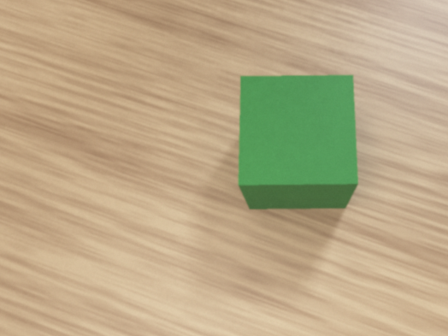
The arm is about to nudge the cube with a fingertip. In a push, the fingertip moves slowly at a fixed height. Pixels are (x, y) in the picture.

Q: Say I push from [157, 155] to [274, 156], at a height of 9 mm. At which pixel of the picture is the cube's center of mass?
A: [297, 147]

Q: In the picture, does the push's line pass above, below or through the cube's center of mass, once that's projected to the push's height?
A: Through it

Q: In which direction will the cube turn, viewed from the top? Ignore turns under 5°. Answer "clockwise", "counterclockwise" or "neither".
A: neither
